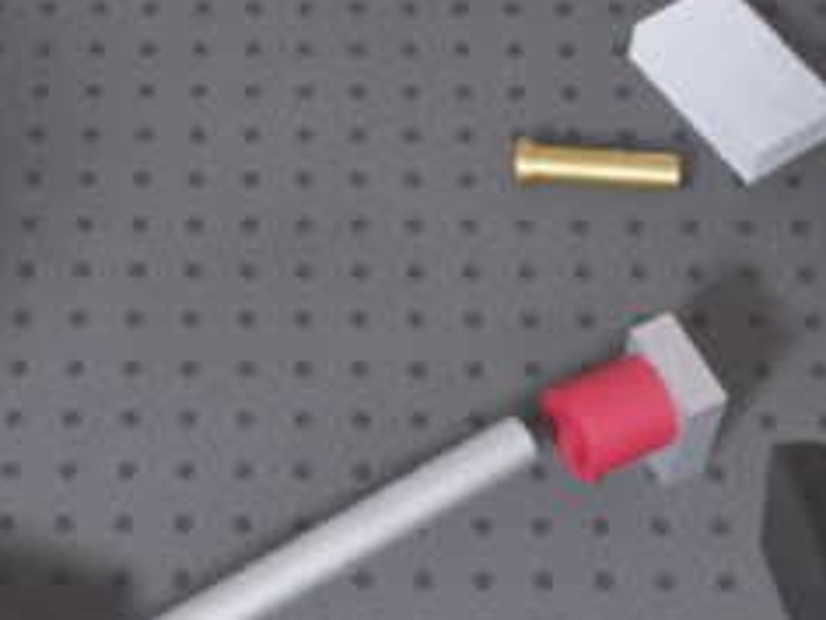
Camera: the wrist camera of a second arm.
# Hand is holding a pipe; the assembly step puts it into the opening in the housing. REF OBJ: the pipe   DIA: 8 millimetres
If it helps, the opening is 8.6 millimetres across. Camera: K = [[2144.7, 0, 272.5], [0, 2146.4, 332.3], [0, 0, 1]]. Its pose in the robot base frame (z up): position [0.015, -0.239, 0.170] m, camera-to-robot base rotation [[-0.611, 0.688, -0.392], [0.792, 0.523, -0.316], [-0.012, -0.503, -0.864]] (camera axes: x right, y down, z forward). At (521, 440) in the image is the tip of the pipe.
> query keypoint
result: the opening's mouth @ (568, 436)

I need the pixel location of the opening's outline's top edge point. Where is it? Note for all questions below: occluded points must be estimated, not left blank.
(556, 408)

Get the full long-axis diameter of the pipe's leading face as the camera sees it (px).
56 px

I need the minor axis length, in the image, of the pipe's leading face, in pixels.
18 px

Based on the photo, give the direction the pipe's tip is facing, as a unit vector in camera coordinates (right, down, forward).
[0.85, -0.46, 0.25]

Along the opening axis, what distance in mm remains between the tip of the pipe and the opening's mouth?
7 mm

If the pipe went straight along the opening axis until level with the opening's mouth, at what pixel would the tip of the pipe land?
(564, 421)

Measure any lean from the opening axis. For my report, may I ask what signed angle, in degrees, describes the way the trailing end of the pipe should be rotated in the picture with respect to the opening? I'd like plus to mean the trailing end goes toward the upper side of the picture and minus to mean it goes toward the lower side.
+5°

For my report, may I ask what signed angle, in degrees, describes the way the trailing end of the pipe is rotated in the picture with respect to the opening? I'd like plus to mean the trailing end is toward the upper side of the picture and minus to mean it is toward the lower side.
-5°

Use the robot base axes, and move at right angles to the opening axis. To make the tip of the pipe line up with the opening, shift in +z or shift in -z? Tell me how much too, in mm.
-z, 2 mm

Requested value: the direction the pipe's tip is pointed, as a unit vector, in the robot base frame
[-0.94, 0.35, 0.00]

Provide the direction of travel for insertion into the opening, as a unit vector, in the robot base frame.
[-0.89, 0.45, 0.00]

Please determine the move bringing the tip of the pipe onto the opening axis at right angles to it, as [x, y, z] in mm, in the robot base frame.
[0.7, 1.4, -2.0]
